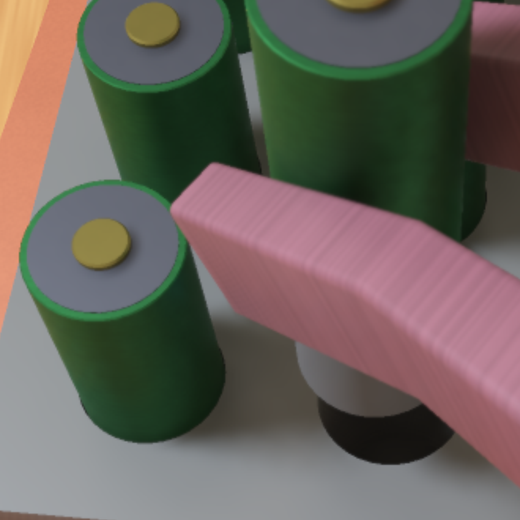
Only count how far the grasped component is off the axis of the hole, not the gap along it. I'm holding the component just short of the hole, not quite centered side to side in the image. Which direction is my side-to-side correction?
Rightward.

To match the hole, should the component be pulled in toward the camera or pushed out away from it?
Pushed out

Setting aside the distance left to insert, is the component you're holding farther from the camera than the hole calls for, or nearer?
Nearer
